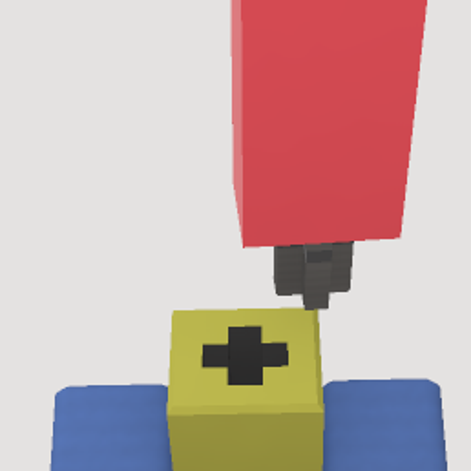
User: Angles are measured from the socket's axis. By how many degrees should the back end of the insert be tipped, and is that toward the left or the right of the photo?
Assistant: 2°, toward the left.
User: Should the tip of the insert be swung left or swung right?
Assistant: It should be swung right.
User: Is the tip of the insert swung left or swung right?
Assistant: It's swung left.
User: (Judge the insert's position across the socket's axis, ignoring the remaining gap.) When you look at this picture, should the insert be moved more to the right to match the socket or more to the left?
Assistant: left
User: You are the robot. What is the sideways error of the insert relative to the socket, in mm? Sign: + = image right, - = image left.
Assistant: +4.5 mm
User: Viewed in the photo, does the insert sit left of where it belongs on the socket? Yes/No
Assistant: No
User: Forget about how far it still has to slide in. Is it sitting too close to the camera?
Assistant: No
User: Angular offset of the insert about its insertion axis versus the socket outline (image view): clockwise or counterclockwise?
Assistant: counterclockwise
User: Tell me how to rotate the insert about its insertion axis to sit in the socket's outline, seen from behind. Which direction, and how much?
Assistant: Clockwise, 5 degrees
